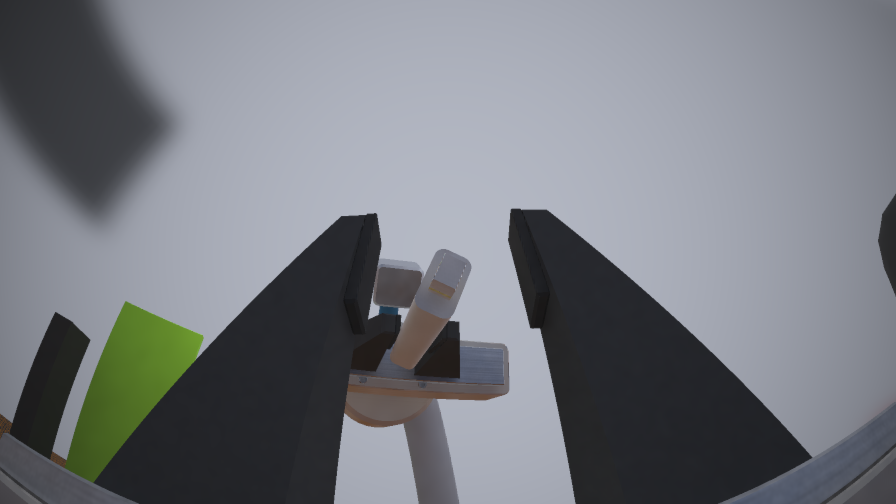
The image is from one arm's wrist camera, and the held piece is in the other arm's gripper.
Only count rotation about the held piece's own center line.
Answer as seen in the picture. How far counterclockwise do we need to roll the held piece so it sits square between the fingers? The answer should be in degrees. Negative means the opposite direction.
+20.8
